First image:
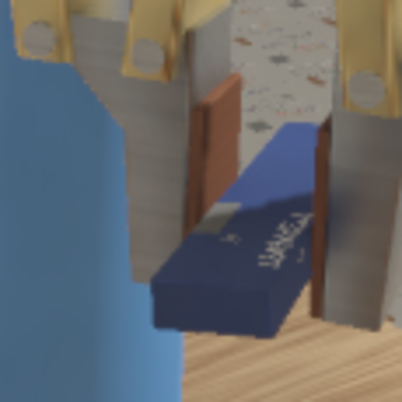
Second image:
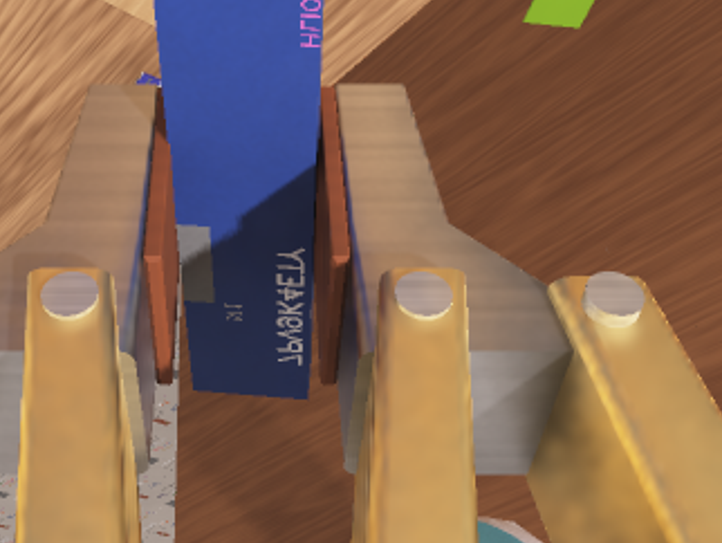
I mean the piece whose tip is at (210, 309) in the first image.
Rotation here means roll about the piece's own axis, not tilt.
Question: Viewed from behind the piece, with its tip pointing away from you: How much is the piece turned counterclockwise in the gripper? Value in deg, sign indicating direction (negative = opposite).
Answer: -6.5
